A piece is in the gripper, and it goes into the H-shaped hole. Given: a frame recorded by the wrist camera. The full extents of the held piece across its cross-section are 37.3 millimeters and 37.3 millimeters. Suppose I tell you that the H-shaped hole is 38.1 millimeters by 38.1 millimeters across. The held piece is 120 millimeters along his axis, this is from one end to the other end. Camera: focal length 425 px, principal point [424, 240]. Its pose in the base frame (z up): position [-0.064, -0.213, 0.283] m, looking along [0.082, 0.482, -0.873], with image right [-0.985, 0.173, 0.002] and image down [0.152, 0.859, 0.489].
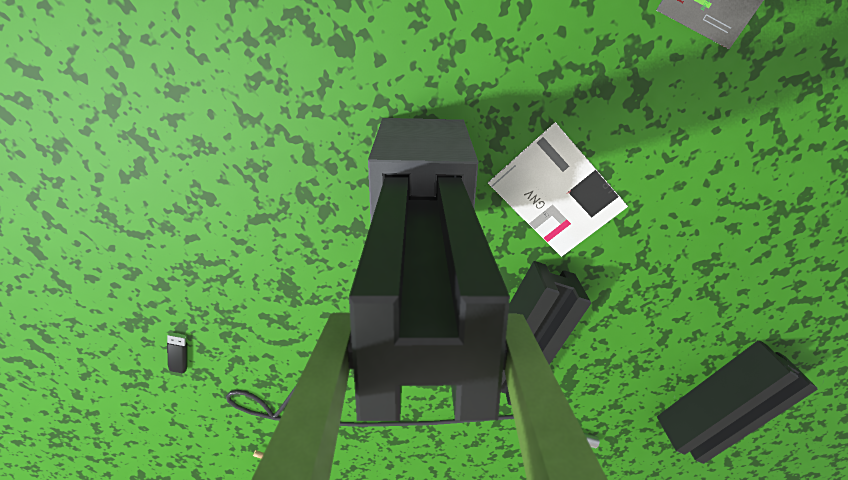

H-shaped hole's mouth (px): [422, 210]
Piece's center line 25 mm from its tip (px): [423, 230]
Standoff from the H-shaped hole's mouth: 2.6 mm
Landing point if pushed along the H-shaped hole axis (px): [422, 210]
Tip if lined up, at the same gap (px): [422, 213]
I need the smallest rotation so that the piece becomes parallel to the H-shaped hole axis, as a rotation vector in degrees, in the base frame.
[-7, 2, 0]
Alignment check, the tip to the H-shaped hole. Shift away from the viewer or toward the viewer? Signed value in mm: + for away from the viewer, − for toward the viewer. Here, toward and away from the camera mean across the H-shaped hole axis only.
0.0
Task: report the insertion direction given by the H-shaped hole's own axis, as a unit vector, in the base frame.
[0.00, 0.00, -1.00]
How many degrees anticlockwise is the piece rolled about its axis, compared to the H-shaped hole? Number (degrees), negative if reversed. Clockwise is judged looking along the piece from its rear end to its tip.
1
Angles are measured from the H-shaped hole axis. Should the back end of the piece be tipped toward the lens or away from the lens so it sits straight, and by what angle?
Away from the lens, 8°
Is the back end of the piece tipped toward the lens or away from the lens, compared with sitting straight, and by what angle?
Toward the lens, 8°
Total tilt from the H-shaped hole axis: 8 degrees
